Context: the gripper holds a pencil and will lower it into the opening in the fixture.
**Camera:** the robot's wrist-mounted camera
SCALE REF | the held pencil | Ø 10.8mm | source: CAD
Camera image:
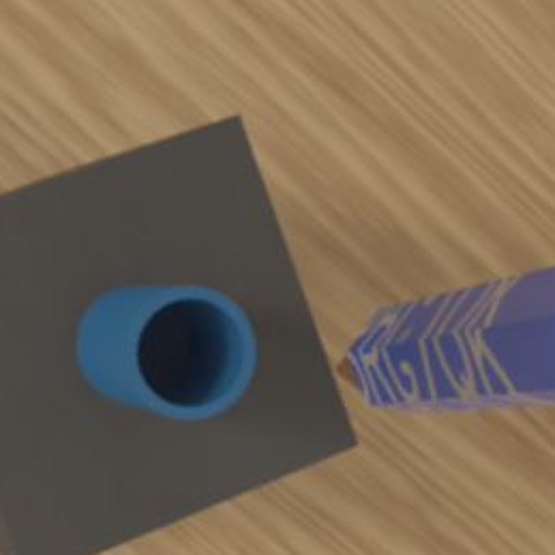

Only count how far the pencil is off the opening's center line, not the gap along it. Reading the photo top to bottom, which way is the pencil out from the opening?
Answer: Toward the bottom

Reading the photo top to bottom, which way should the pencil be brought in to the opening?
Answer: Toward the top

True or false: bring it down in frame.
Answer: False

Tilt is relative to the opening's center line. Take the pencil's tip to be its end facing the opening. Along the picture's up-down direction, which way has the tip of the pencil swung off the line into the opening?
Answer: Downward

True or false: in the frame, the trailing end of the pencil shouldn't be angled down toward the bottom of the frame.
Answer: False

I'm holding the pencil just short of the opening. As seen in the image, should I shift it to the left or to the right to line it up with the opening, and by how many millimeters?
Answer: To the left, 14.8 mm

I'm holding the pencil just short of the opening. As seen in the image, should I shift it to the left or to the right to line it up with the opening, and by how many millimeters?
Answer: To the left, 14.8 mm

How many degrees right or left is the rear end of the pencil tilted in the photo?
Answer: 2° left.

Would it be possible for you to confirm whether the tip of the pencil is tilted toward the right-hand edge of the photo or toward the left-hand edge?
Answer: It is tilted toward the right-hand edge.

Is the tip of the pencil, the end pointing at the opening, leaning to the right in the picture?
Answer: Yes
